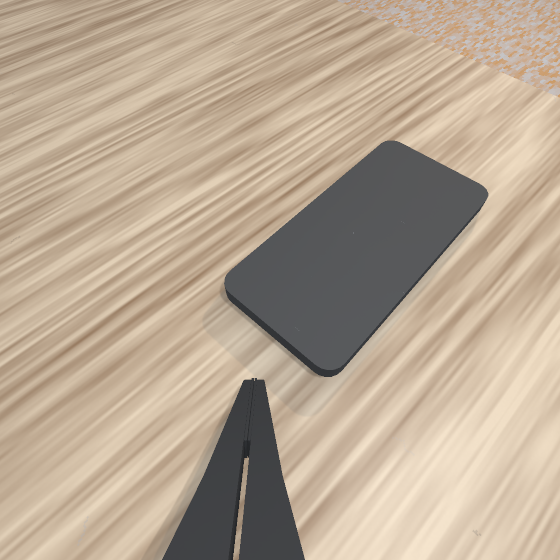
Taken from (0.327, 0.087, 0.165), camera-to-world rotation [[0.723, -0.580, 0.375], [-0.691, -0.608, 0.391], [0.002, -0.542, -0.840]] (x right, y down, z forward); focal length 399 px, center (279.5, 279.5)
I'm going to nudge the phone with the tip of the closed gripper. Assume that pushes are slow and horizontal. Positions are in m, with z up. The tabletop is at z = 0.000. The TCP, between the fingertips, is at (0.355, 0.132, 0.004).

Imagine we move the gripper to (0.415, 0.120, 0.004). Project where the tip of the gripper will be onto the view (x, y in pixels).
(369, 314)

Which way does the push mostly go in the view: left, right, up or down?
right

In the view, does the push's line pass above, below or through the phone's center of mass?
Below it

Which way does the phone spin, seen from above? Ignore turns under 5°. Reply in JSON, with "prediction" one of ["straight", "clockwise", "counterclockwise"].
{"prediction": "counterclockwise"}

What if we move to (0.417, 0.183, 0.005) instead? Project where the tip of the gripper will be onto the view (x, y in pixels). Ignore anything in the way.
(277, 232)

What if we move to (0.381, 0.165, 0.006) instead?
(247, 296)

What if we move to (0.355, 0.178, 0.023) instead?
(177, 291)

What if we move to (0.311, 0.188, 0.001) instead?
(91, 364)

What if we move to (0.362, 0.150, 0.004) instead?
(238, 345)
